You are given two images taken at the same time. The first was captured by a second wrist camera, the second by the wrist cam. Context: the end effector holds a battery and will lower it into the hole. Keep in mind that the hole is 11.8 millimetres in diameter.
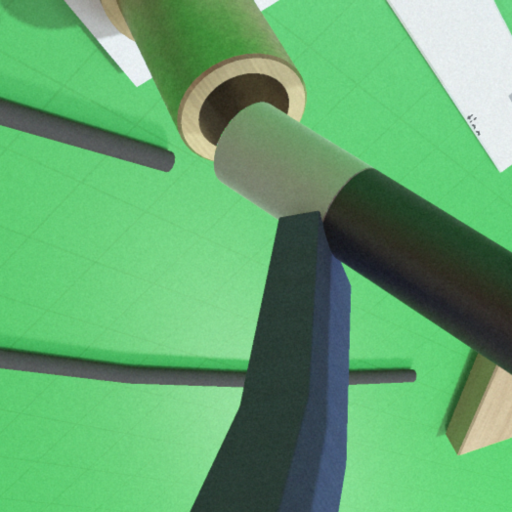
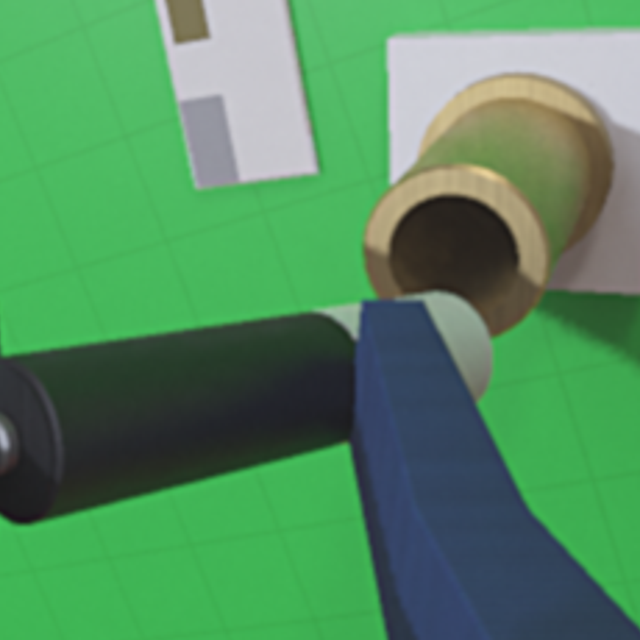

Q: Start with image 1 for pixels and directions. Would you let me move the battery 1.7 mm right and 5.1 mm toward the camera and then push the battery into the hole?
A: Not yet. That move goes the wrong way. Swing the battery's rear end 25.0° left and 9.9° toward the camera, pivoting on its tip. Move the battery 1.7 mm right and 5.1 mm away from the camera. Then slide it straight in.
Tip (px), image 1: (244, 142)
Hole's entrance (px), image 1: (244, 112)
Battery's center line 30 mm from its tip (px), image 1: (456, 277)
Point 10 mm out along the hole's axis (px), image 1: (273, 164)
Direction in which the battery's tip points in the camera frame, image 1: [-0.79, -0.52, 0.32]
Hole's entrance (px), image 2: (452, 257)
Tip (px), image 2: (442, 354)
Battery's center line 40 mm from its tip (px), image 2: (58, 431)
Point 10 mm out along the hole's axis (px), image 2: (426, 295)
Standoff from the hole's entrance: 9.8 mm
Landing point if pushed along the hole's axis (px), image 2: (466, 314)
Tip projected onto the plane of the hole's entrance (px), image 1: (216, 90)

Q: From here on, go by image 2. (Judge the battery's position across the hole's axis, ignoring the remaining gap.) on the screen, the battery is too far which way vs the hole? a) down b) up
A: a

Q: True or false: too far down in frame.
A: True

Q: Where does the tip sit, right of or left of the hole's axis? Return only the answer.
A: Right

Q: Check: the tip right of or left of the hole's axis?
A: Right
